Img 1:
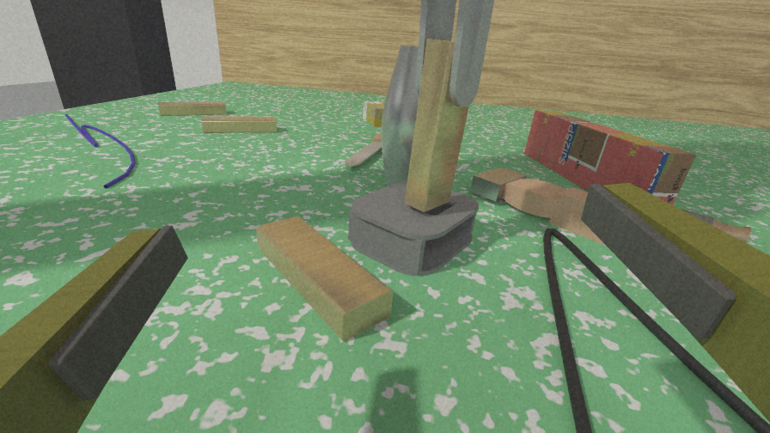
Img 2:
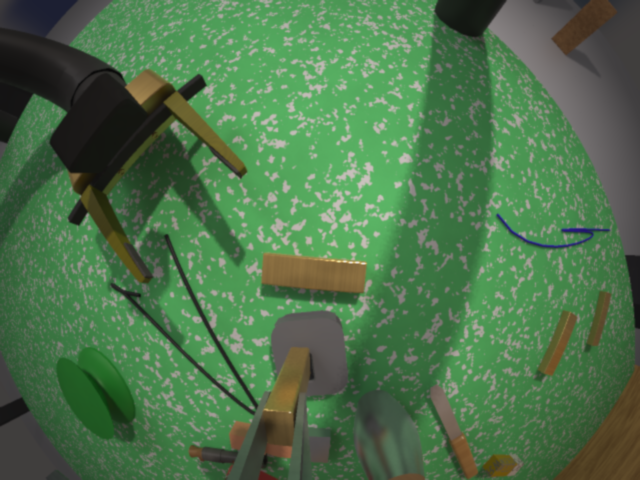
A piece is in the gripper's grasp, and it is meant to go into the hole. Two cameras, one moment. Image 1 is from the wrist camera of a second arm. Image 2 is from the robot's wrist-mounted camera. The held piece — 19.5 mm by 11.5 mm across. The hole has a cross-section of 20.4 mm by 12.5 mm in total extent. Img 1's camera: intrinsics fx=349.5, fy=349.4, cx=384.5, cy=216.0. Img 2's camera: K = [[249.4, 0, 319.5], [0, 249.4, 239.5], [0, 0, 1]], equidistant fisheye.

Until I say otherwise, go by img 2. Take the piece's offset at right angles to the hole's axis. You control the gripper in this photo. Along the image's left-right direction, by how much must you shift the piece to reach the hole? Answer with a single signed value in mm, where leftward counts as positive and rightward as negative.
-2.0 mm
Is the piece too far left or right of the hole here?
left
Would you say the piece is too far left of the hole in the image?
Yes
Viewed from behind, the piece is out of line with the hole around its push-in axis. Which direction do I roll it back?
Counterclockwise
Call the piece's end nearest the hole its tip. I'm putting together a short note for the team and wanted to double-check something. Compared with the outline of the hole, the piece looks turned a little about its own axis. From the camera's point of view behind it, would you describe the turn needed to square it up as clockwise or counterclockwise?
Counterclockwise
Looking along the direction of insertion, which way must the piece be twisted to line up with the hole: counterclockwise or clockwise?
counterclockwise
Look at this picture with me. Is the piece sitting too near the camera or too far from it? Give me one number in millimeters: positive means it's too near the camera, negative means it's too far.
+5.9 mm
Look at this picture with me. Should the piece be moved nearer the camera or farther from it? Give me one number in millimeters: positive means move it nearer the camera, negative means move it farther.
-5.9 mm
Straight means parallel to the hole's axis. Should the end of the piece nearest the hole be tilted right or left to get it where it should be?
left
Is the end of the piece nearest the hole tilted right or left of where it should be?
right
